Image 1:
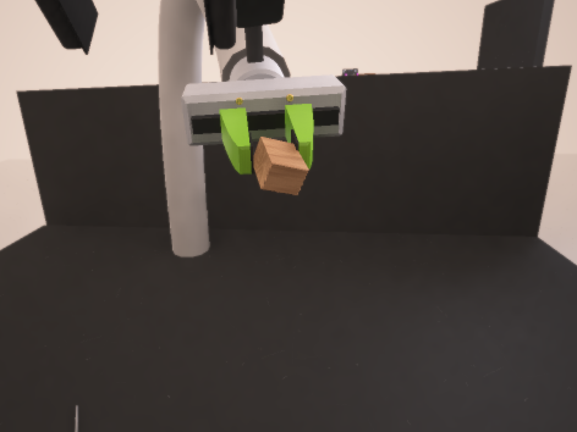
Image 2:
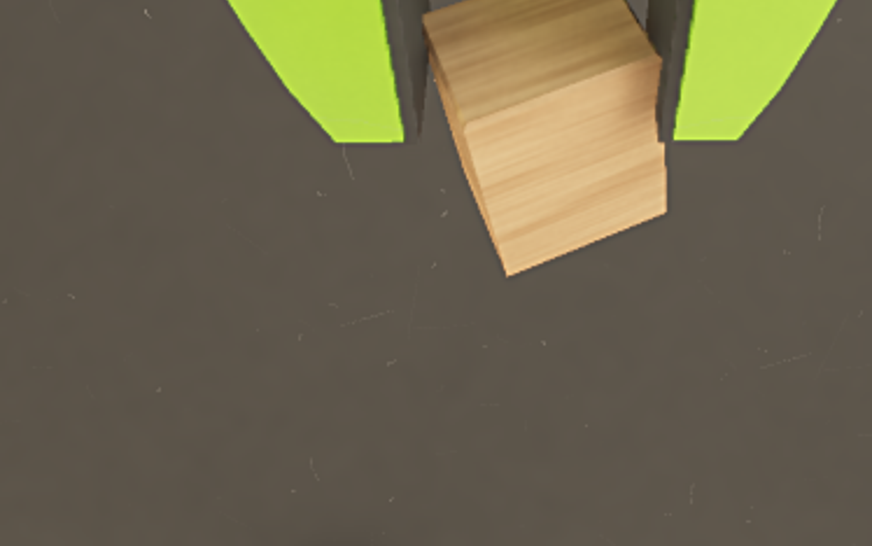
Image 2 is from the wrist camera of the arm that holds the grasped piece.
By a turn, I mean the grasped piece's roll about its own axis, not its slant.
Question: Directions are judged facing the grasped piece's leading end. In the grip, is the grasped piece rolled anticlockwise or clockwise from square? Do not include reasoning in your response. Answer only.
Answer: clockwise
